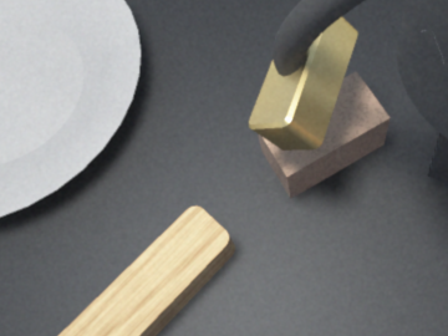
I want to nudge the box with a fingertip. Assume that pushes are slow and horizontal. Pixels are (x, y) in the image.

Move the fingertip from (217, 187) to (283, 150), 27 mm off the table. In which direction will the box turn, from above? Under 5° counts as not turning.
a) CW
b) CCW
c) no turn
c
